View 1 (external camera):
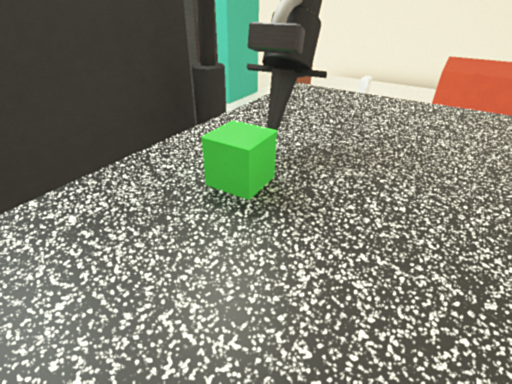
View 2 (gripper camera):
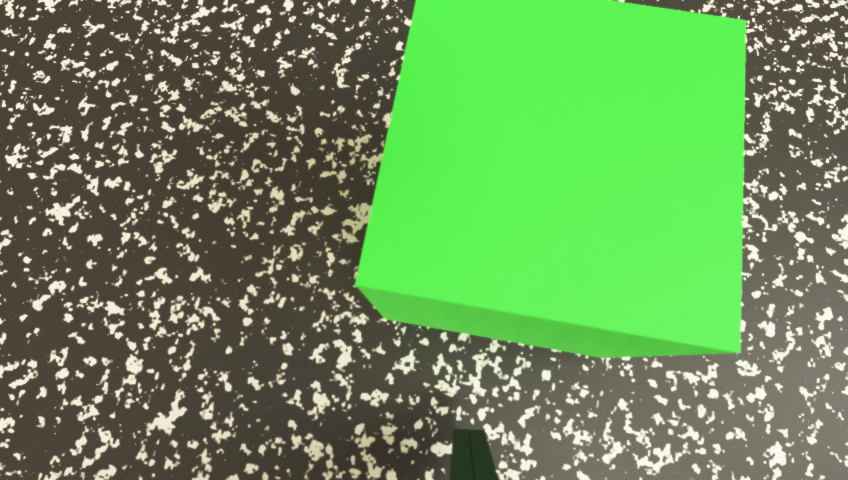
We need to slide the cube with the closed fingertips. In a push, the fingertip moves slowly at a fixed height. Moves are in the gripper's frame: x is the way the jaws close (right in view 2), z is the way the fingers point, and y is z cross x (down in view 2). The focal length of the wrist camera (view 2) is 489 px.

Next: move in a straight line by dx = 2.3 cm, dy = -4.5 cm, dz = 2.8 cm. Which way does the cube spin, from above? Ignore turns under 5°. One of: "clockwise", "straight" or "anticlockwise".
anticlockwise

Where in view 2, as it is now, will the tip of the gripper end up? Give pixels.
(563, 218)

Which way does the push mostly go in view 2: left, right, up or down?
up

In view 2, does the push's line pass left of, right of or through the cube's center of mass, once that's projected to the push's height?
Right of it

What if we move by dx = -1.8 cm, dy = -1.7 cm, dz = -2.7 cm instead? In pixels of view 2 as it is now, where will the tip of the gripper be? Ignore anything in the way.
(372, 471)
